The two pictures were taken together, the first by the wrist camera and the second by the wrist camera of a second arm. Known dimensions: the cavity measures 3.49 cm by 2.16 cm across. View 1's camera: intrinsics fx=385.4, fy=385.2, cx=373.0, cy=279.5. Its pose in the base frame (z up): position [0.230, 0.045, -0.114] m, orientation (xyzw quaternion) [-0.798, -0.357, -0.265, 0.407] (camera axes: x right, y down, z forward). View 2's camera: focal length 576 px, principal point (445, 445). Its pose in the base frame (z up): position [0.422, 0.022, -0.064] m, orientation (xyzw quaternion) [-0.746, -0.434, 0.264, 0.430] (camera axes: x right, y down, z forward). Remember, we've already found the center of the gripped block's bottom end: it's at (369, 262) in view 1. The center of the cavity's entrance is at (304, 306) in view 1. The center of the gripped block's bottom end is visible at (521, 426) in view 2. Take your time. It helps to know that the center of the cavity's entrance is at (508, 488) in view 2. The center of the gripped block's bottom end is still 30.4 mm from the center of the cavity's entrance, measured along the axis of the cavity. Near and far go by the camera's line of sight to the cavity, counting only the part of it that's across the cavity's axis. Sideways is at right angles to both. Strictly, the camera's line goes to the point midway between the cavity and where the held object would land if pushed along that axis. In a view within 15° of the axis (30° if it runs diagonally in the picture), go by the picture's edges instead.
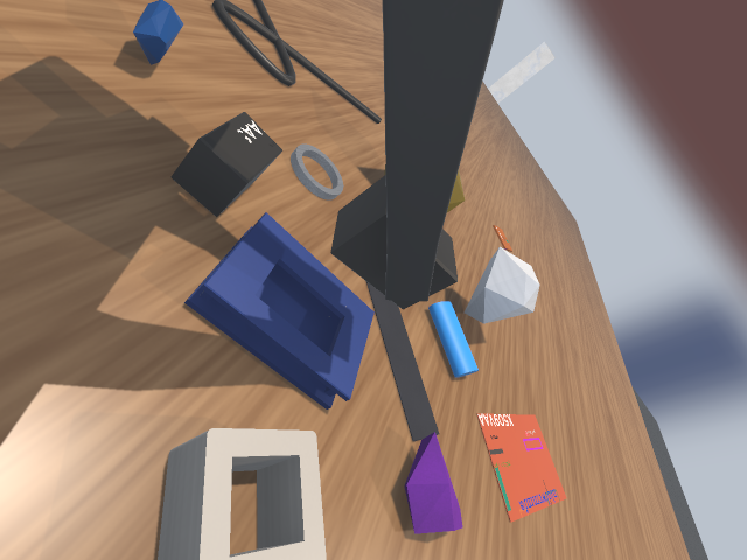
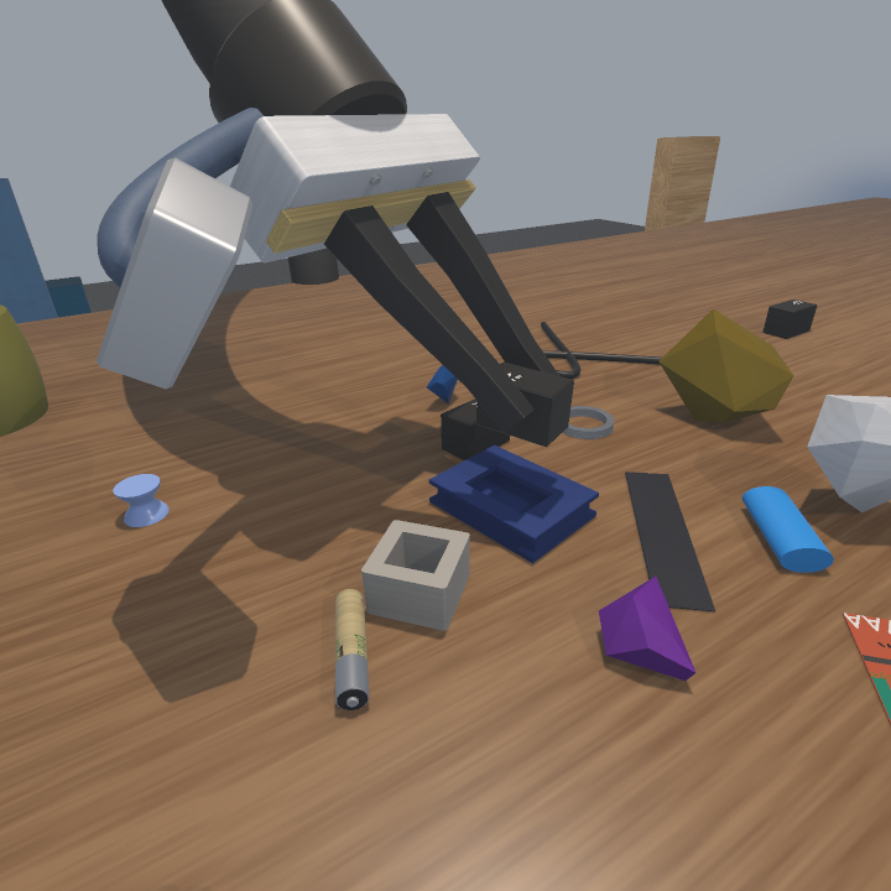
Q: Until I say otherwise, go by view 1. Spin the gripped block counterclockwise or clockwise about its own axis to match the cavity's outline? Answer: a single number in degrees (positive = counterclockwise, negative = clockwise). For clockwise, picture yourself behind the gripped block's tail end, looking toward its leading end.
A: -12
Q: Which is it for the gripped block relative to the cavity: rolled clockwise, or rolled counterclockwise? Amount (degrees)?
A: Counterclockwise, 12 degrees
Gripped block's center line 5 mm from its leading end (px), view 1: (380, 255)
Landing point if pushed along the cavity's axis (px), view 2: (518, 485)
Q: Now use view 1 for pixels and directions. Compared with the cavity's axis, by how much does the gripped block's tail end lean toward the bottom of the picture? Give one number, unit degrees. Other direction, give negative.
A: 2
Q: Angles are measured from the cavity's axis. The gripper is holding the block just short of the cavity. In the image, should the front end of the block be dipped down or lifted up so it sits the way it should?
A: down
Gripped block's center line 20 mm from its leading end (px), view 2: (525, 384)
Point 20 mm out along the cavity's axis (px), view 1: (340, 282)
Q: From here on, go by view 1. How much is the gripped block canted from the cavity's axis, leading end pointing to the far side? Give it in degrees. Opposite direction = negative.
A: -1
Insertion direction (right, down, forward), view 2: [0.02, 0.87, 0.49]
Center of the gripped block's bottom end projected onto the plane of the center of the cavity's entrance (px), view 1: (313, 300)
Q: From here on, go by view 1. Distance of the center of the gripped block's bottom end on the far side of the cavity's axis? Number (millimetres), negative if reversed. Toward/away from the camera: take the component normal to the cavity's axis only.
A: 5.8
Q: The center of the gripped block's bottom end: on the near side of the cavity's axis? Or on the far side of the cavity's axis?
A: Far side
